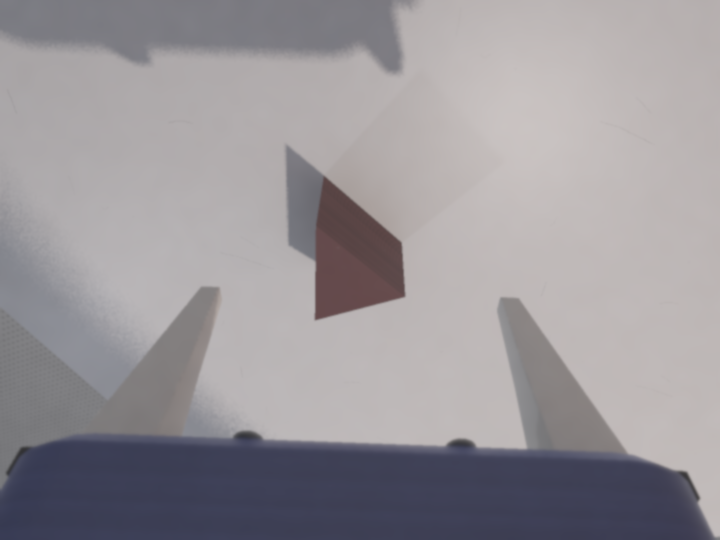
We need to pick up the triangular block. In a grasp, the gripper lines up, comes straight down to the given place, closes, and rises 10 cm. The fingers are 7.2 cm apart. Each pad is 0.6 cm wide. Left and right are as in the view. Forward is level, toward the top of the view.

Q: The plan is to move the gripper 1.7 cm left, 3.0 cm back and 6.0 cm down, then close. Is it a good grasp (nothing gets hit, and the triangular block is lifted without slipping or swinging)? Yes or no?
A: Yes

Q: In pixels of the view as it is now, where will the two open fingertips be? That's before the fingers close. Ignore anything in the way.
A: (227, 246) and (413, 253)

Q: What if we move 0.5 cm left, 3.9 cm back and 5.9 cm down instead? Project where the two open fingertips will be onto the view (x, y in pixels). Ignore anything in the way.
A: (259, 267) and (442, 274)

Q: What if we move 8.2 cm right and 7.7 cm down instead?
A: (489, 158) and (683, 165)

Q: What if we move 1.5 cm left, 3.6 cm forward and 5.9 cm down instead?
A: (196, 74) and (432, 82)

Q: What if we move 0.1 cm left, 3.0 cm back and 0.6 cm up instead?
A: (229, 383) and (480, 393)

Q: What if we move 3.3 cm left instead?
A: (95, 291) and (372, 301)

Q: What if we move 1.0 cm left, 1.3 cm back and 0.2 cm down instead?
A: (193, 322) and (451, 331)

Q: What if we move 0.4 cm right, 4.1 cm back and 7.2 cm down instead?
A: (287, 253) and (460, 259)

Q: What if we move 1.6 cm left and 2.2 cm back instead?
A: (179, 350) and (429, 360)
